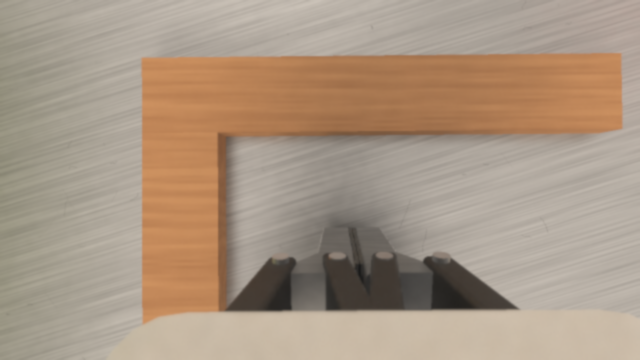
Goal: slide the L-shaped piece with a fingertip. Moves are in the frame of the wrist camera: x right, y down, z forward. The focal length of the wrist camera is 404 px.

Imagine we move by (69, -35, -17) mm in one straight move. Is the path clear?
Yes
